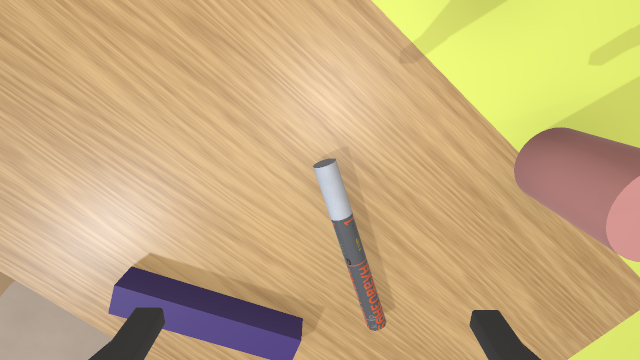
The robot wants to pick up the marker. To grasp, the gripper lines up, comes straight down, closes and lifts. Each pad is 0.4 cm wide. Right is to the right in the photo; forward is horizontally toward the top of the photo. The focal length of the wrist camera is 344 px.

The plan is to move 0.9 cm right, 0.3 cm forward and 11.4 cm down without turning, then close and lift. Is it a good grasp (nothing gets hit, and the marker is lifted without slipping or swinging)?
No

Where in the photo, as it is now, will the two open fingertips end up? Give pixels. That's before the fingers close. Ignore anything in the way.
(253, 185) and (411, 187)
